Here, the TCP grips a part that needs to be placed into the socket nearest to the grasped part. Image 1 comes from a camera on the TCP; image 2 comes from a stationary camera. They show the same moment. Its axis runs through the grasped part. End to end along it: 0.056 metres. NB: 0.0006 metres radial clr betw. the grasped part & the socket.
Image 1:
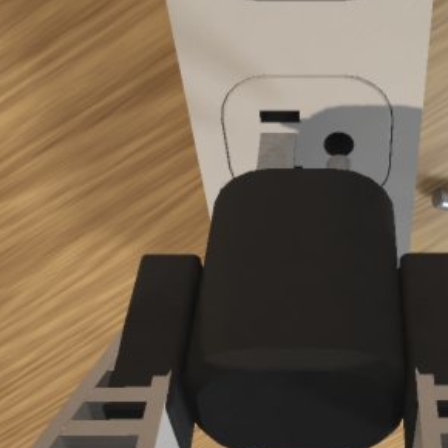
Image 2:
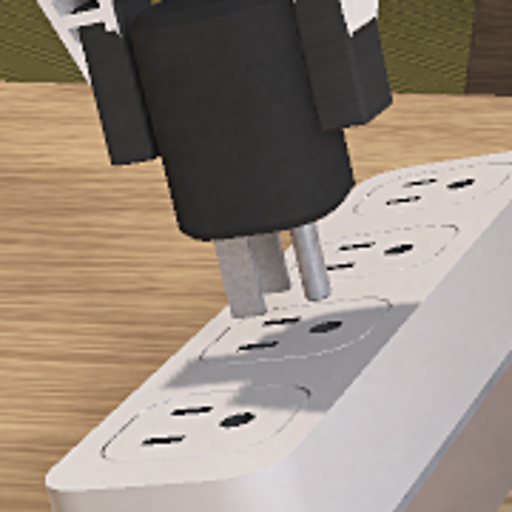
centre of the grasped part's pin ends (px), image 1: (308, 163)
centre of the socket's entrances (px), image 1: (308, 144)
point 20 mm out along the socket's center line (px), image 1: (305, 214)
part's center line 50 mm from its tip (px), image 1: (298, 379)
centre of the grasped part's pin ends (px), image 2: (288, 301)
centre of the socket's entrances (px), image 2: (295, 330)
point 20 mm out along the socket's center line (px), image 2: (270, 226)
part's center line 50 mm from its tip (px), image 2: (224, 29)
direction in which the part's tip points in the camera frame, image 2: [0.27, 0.91, 0.33]
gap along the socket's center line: 5.7 mm
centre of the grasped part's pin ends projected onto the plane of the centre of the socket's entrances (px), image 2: (295, 330)
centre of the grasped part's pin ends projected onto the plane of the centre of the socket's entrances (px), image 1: (309, 145)
